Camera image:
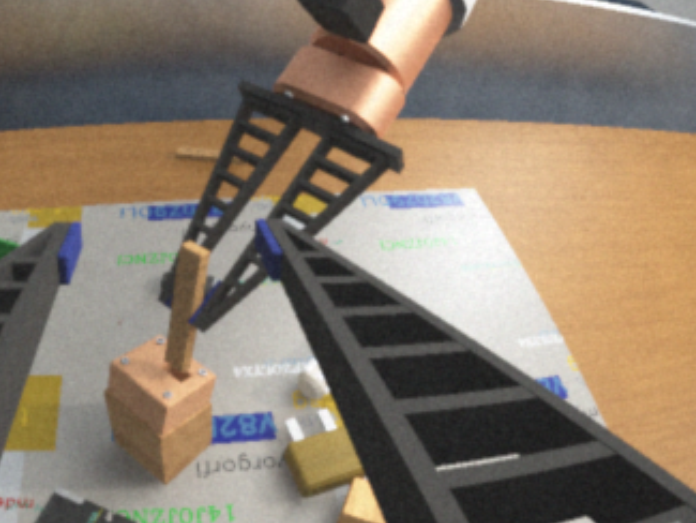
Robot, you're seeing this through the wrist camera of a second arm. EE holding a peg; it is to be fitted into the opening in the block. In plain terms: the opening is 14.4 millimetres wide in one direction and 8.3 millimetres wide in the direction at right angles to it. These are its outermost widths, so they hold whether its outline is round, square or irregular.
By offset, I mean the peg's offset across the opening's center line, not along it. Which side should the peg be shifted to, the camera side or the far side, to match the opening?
The far side, 3 mm.
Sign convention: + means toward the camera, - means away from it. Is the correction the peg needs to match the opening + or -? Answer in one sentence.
The correction is -.
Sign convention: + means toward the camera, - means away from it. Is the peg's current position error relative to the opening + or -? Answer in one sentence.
The error is +.
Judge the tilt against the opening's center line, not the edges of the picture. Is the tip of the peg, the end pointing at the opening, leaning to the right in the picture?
Yes
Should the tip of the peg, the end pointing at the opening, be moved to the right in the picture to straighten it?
No
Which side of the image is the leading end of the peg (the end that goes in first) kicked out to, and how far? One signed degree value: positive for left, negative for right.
-2°
